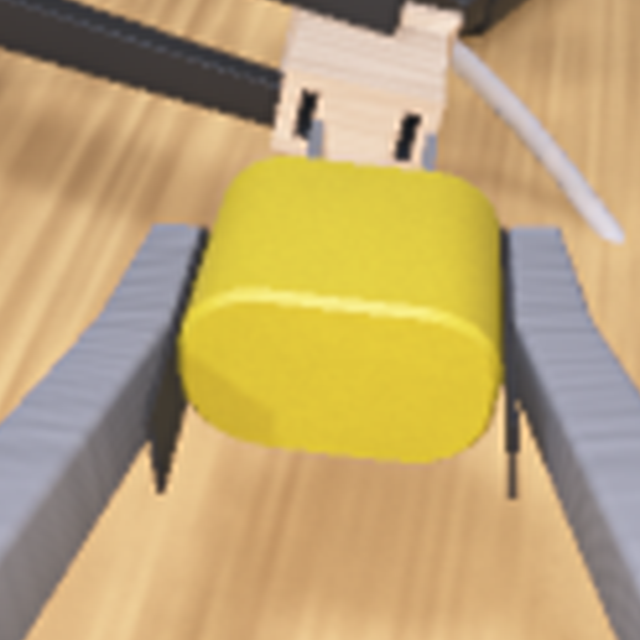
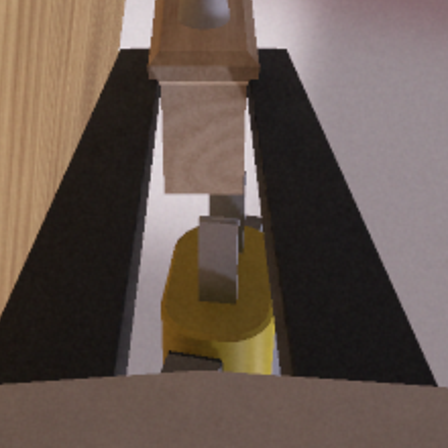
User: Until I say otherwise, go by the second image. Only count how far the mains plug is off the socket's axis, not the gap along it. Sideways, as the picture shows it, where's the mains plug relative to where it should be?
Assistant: Too far right
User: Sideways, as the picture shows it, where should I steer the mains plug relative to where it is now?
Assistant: Further left
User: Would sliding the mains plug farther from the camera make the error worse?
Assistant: Yes
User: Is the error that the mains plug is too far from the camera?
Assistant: Yes
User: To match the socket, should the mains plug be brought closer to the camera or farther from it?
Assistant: Closer
